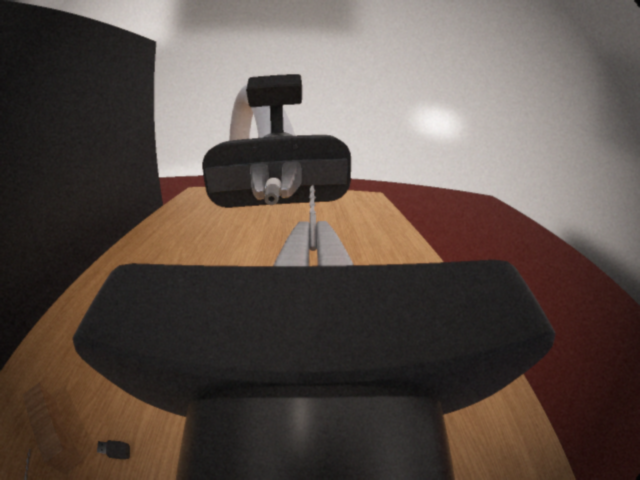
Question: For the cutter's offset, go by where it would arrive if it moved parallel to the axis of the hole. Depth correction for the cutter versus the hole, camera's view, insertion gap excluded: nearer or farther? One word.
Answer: farther
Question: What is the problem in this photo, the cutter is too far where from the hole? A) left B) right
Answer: B
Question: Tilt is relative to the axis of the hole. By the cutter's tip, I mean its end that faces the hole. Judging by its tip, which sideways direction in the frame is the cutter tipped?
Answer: Right
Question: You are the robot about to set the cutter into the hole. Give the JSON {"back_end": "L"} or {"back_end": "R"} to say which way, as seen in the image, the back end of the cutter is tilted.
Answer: {"back_end": "L"}
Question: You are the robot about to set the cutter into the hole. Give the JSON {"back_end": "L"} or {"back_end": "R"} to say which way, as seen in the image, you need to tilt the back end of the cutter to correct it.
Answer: {"back_end": "R"}
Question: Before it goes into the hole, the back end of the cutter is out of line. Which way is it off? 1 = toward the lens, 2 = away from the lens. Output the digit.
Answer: 2
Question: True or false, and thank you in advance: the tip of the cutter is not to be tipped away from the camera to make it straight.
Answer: False
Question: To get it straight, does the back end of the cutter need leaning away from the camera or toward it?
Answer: Toward the camera
